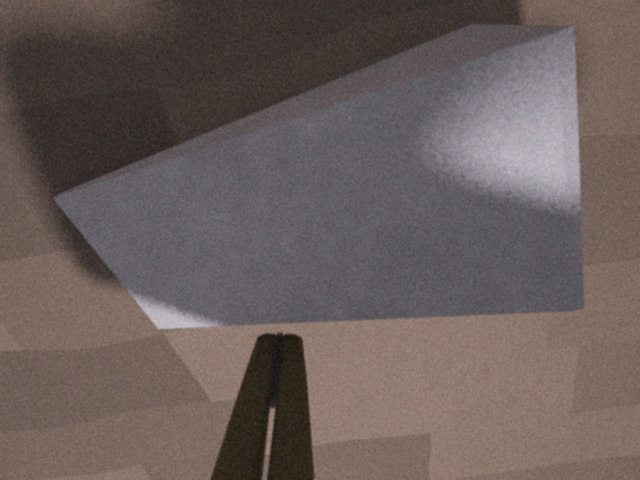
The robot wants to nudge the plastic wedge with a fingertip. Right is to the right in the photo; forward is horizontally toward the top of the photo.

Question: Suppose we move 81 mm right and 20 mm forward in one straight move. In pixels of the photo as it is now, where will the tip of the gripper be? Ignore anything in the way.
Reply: (586, 284)

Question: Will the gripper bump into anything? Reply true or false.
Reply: false

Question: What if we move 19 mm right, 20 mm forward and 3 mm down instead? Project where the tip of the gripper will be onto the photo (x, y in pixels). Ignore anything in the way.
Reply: (347, 277)

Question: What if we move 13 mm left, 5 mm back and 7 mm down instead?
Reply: (242, 335)
